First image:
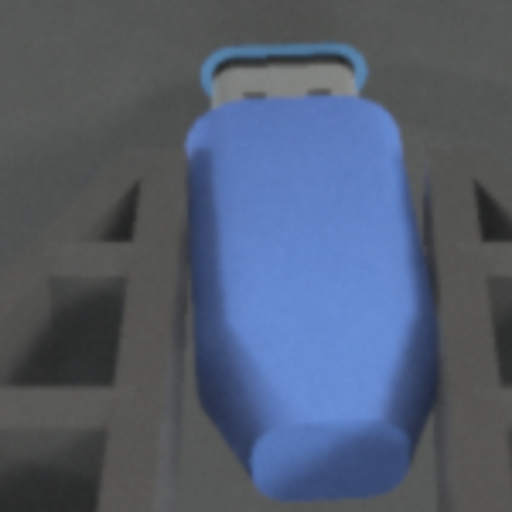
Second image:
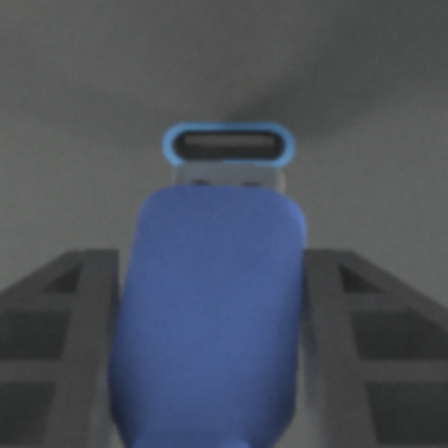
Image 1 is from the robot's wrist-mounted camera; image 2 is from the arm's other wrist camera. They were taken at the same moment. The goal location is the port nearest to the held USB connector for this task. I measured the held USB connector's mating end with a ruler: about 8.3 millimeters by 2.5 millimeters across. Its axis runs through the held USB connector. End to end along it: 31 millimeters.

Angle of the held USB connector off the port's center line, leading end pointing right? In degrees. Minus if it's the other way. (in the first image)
-2

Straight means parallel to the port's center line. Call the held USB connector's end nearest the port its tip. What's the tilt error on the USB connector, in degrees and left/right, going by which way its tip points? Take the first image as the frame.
2° left

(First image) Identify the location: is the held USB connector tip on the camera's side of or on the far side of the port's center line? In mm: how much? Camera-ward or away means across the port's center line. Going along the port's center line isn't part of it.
camera's side, 1.0 mm

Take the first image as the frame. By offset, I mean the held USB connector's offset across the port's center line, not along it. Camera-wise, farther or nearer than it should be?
Nearer

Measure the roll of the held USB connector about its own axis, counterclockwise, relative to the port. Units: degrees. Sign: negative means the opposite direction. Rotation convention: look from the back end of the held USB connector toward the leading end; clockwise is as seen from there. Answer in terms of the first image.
-1
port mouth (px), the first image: (283, 74)
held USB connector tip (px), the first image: (283, 82)
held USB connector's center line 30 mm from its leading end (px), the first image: (328, 444)
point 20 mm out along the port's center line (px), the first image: (295, 288)
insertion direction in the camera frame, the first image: [-0.04, -0.50, 0.87]
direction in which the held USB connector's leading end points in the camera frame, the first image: [-0.08, -0.50, 0.86]
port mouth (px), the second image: (228, 145)
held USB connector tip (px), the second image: (228, 175)
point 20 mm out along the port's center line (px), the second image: (219, 308)
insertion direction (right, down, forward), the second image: [0.04, -0.60, 0.80]
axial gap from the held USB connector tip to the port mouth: 2.5 mm
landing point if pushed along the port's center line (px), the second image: (229, 157)
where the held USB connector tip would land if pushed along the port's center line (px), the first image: (282, 59)
